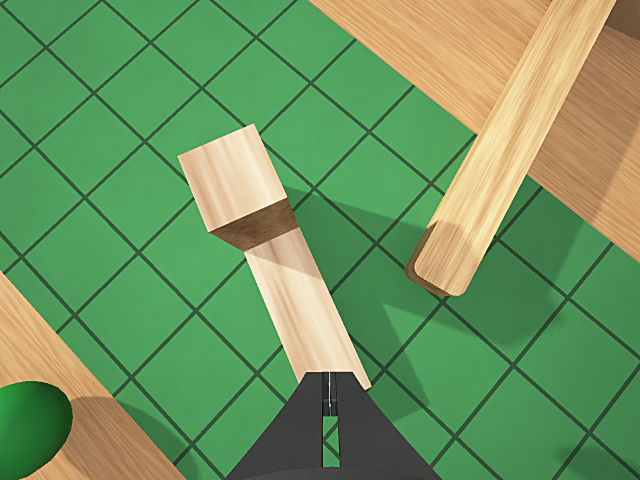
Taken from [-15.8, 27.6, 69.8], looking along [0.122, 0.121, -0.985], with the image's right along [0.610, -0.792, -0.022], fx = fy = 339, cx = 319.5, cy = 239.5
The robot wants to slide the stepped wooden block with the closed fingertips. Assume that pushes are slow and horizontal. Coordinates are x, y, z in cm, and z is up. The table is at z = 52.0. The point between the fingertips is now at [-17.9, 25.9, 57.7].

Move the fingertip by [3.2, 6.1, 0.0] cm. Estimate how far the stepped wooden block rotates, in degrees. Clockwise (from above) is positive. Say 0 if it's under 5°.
0

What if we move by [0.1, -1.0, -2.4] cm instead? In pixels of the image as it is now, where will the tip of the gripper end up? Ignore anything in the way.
[349, 378]

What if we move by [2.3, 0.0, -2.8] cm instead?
[361, 318]

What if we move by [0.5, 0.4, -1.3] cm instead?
[330, 352]
